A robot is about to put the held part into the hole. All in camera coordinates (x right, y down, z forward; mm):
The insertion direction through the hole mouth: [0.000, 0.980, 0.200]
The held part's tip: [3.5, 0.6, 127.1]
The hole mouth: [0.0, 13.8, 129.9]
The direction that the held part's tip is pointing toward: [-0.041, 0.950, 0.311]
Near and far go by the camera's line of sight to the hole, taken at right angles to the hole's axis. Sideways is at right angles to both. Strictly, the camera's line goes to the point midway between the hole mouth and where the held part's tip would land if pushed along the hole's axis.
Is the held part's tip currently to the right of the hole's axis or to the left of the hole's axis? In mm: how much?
right, 3 mm
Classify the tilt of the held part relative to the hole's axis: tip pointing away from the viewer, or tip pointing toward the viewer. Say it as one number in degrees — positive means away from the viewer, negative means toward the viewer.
7
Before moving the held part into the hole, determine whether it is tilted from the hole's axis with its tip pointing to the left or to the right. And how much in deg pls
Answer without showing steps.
left, 2°
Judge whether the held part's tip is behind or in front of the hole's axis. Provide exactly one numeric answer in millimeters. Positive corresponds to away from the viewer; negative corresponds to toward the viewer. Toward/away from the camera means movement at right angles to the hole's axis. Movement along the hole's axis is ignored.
0
